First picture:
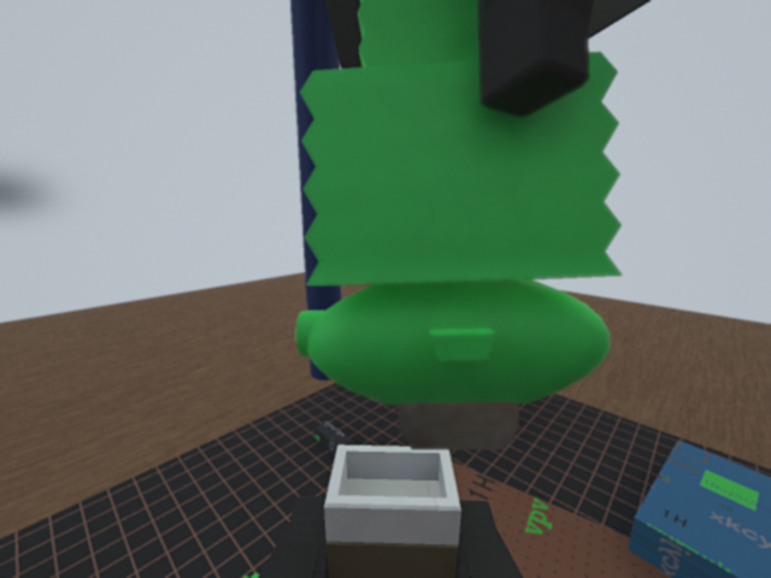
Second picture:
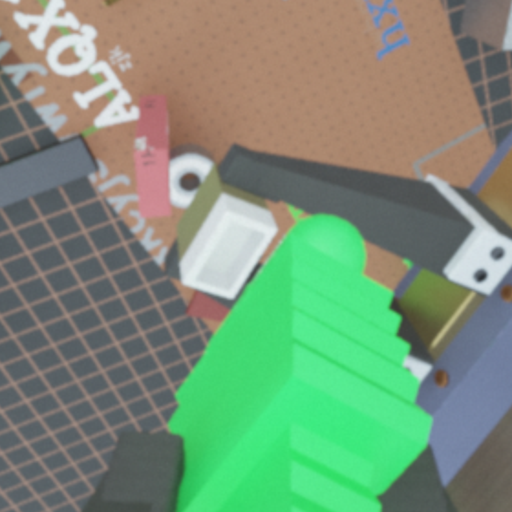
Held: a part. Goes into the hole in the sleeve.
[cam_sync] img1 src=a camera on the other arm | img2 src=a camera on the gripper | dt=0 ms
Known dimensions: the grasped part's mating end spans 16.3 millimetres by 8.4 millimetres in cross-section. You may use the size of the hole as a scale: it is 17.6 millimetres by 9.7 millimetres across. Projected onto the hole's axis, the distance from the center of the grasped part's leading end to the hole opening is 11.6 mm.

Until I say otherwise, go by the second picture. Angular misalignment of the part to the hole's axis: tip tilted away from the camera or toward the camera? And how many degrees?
away, 10°
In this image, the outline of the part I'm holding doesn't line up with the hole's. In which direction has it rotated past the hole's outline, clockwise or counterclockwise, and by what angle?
Clockwise, 2°.
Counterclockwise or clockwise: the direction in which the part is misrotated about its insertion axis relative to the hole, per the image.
clockwise
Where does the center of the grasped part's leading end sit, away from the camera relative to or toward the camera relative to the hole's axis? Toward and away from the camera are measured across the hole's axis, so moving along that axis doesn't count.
toward
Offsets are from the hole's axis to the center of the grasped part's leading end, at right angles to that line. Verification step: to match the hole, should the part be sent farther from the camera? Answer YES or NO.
YES
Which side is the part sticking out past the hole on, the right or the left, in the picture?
right
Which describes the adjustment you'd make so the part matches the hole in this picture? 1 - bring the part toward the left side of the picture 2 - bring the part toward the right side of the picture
1
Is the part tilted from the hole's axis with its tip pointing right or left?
right
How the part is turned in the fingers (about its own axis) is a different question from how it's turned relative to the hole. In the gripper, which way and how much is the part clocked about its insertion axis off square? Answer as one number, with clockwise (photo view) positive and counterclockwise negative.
31°
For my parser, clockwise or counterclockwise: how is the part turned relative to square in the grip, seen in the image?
clockwise
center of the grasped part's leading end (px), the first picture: (454, 439)
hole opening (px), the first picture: (392, 472)
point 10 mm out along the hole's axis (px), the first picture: (393, 424)
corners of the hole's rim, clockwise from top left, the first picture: (346, 450), (439, 453), (447, 498), (337, 495)
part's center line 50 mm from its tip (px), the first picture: (445, 103)
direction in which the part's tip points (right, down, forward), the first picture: [0.03, 1.00, 0.01]
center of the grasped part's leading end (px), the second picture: (281, 265)
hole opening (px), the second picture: (230, 257)
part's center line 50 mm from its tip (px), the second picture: (277, 504)
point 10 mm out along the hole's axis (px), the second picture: (237, 286)
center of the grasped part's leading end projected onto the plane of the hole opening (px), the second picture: (269, 233)
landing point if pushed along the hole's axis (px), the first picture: (450, 499)
